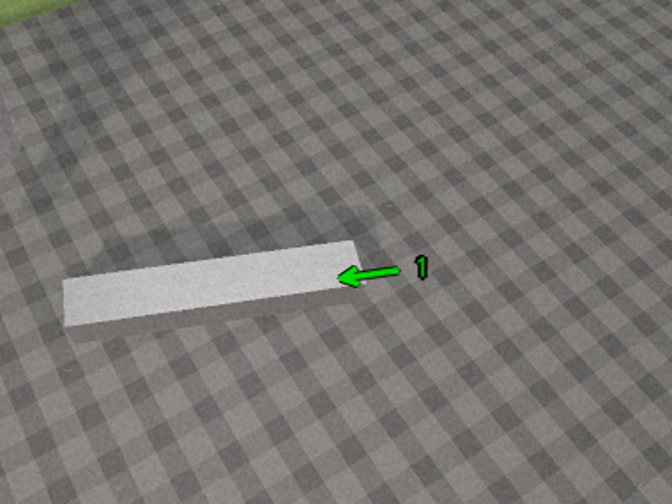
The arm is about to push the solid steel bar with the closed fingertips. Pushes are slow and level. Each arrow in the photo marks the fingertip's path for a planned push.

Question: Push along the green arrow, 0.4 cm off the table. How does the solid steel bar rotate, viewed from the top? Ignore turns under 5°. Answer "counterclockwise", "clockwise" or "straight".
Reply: straight
